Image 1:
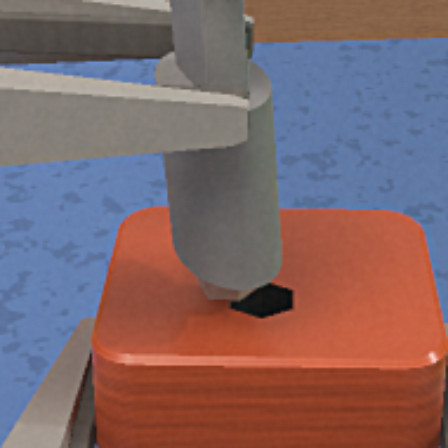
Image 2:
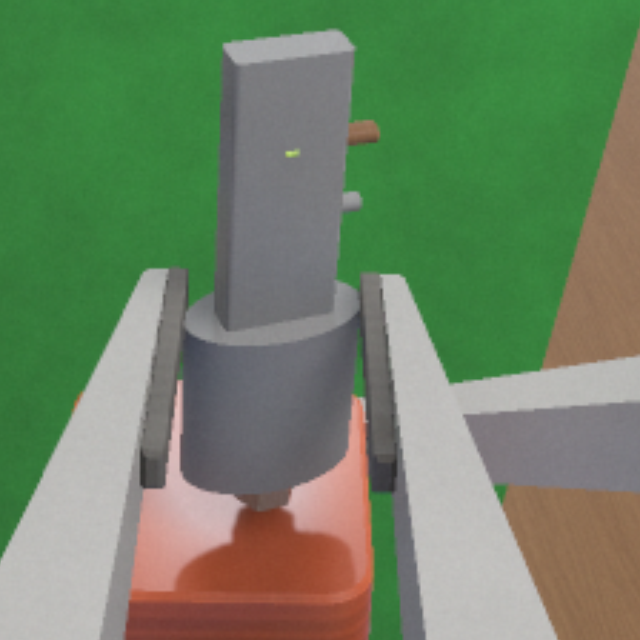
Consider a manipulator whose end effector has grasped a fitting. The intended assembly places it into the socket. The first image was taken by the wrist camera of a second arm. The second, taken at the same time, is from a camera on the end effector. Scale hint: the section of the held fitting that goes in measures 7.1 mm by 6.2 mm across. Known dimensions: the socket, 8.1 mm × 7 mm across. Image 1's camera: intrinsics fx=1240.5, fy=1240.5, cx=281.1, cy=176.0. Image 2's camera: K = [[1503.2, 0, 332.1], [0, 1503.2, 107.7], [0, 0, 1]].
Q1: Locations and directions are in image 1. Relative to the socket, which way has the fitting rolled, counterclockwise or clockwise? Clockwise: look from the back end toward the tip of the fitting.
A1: Counterclockwise

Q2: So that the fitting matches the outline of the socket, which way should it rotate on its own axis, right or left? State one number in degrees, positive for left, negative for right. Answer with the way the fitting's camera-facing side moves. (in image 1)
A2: 21

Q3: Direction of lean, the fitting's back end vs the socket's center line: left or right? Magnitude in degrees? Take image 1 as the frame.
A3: Left, 4 degrees

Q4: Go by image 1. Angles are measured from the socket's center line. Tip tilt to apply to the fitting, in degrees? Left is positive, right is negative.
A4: +4°

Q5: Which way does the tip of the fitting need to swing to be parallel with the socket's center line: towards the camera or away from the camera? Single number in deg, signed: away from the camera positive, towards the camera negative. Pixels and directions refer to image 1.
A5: -1

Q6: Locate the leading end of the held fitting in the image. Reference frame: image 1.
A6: [229, 285]

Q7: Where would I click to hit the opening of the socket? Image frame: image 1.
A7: [261, 299]

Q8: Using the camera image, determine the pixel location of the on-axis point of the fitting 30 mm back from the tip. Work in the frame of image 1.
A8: [207, 26]

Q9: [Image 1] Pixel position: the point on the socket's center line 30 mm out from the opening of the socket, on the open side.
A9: [265, 40]

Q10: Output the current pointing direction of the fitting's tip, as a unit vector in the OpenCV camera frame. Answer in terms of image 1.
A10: [0.05, 0.89, 0.45]

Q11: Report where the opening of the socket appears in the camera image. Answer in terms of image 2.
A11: [261, 482]

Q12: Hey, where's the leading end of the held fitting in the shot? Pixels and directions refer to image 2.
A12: [263, 490]

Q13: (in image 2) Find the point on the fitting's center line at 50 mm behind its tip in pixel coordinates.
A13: [286, 88]

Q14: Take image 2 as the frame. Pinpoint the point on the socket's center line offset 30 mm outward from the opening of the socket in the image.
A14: [267, 250]

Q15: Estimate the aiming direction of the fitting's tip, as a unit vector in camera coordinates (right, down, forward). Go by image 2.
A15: [-0.07, 0.87, 0.49]

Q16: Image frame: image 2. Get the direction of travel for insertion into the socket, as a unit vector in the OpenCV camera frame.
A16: [-0.04, 0.90, 0.43]

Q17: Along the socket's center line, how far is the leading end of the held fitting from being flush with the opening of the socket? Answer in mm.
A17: 1.8 mm

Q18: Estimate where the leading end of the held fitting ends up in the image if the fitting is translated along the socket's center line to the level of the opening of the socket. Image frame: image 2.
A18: [263, 503]

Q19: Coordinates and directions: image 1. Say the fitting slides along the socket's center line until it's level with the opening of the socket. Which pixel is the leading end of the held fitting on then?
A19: [229, 299]
